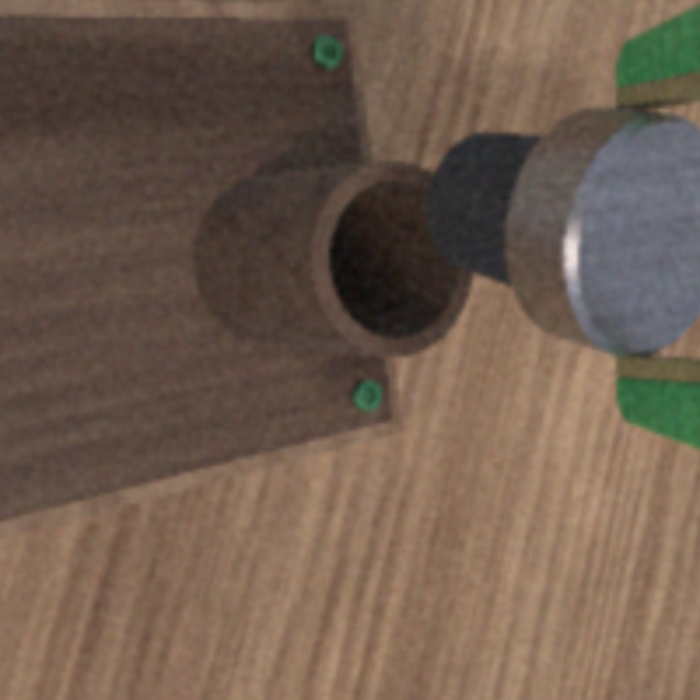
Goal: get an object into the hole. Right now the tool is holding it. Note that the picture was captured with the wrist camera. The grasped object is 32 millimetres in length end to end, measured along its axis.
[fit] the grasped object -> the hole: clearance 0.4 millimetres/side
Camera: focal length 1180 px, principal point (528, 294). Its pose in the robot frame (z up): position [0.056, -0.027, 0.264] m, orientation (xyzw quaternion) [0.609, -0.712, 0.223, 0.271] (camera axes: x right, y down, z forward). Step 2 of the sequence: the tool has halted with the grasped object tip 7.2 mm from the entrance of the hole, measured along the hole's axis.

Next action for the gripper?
Swing the object's rear end 10.6° up in the image and 2.1° toward the camera, pivoting on its tip. Shift the object 7 mm down in the image and 9 mm toward the camera. Then slide it straight in.
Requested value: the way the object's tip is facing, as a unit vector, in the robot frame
[0.19, 0.02, -0.98]
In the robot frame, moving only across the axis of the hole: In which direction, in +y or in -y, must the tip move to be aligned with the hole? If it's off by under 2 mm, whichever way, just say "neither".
+y
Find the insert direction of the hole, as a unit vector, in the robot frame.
[0.00, 0.00, -1.00]
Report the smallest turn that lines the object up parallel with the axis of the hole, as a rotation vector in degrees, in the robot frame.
[-1, 11, 0]
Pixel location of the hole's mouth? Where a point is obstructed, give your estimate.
(397, 259)
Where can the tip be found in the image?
(481, 201)
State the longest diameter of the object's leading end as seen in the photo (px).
139 px
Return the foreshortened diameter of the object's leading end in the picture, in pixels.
103 px
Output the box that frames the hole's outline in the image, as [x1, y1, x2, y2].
[329, 179, 460, 338]
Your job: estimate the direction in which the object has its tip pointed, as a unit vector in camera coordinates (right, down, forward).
[-0.68, -0.19, 0.71]
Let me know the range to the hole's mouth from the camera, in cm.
16.2 cm
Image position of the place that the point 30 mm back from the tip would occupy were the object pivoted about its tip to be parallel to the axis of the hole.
(641, 190)
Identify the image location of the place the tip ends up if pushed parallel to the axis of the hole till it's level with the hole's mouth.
(449, 204)
